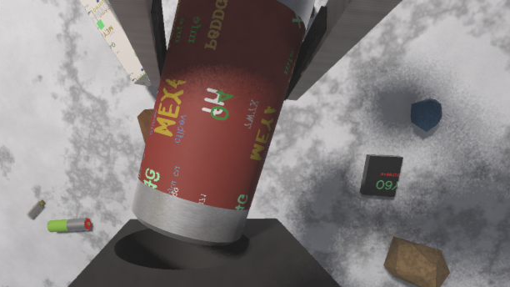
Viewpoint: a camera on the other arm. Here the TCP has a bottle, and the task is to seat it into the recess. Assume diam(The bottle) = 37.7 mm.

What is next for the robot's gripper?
Tilt the bottle's rear end 16° left, pivoting on its leading end. Move the bottle 4.6 mm to the near side. Then push it straight in.
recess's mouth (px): (183, 242)
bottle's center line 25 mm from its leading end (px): (205, 152)
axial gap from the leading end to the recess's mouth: 4.6 mm
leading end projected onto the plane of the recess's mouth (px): (185, 238)
